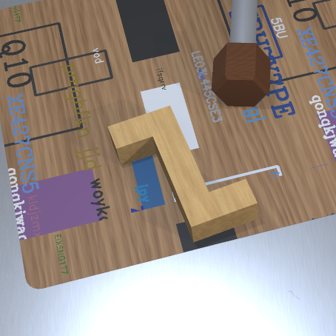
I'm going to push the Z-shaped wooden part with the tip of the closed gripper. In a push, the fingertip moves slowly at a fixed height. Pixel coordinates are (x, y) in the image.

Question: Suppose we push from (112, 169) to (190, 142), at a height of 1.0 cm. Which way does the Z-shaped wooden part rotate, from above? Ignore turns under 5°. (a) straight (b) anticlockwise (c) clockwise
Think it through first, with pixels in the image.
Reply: In the image, it goes mostly right.
The center of mass is at (181, 172).
The push's line passes above the center of mass.
Pushing right, above the center of mass, turns it clockwise.
Answer: c
